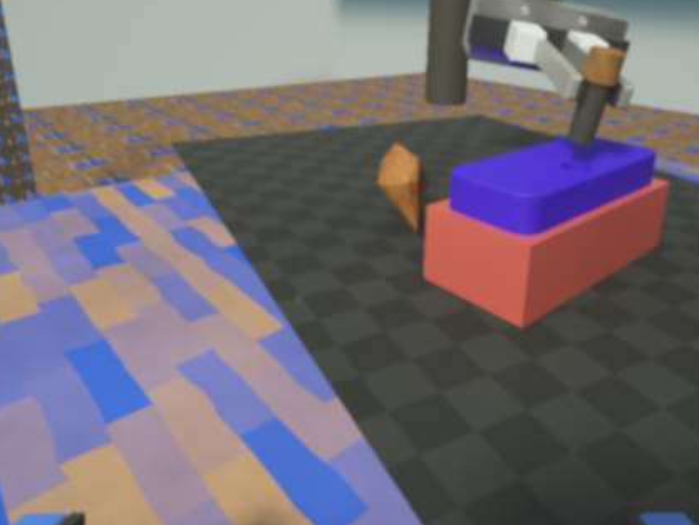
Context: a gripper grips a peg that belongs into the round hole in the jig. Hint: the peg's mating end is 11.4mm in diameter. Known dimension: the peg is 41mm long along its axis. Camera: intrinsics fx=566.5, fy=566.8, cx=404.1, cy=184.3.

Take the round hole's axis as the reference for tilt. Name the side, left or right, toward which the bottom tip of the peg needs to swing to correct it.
right
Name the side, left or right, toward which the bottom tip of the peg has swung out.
left
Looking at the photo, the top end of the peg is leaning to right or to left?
right
